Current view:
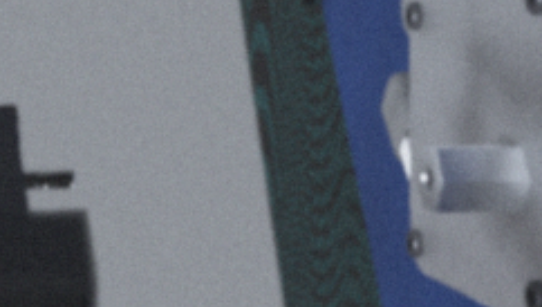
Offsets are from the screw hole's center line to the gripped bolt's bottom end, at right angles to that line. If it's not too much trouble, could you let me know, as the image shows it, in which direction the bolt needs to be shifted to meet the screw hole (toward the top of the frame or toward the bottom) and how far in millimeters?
Toward the bottom of the frame, 0.7 mm

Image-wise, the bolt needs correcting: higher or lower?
Lower

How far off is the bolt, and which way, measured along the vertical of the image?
0.7 mm toward the top

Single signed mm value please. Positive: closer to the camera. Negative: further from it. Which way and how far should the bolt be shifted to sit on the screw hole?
-7.7

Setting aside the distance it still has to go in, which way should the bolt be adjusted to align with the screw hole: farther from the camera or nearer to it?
Farther
